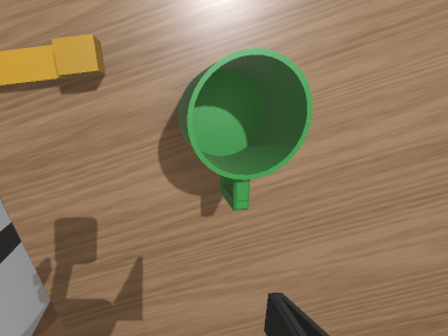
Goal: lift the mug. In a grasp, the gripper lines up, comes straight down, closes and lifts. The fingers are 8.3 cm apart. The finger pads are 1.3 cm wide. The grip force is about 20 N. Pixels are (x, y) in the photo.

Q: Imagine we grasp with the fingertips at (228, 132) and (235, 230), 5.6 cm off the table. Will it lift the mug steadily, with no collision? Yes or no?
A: Yes
